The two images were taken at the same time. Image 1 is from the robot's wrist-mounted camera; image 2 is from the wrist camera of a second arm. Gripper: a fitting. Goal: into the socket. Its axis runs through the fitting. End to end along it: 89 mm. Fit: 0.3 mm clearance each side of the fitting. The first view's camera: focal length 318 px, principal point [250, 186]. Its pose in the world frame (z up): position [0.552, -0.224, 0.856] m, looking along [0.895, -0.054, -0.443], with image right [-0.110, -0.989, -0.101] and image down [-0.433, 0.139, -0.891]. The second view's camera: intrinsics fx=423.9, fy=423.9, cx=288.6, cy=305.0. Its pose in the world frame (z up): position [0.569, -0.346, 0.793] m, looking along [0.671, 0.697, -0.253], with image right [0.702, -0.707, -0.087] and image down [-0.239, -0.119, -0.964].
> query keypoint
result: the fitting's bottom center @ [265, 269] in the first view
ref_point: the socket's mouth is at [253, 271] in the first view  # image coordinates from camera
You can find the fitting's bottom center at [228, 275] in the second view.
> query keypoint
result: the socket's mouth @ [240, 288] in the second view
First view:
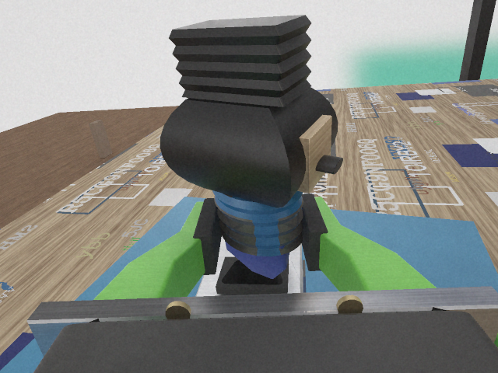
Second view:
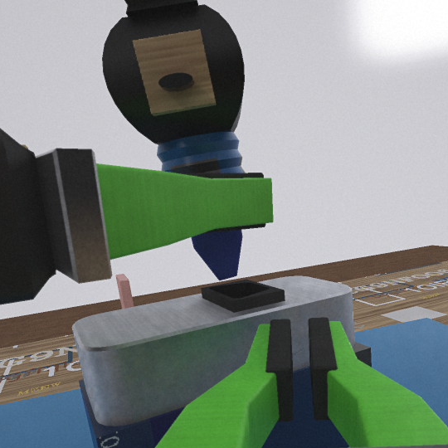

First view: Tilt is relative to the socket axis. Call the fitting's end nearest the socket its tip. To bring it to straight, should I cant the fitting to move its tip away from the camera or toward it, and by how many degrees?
Tip toward the camera, 6°
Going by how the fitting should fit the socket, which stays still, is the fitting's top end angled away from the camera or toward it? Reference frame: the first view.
The top end is angled 6 degrees toward the camera.
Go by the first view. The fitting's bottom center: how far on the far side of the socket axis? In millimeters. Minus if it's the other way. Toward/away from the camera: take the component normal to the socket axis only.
-8
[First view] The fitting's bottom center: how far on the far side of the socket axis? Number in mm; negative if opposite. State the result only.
-8
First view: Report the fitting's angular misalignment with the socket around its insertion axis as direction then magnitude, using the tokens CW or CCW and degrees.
CW 24
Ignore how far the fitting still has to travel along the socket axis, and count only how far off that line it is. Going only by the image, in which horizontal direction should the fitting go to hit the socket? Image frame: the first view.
Leftward
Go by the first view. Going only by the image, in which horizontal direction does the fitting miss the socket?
Rightward
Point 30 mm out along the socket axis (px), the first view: [246, 212]
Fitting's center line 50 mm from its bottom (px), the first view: [252, 160]
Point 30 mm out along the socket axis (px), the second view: [230, 202]
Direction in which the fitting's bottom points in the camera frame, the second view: [0.18, 0.93, 0.32]
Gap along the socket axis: 7 mm
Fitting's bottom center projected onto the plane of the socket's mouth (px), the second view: [230, 295]
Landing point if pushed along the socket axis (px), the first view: [266, 282]
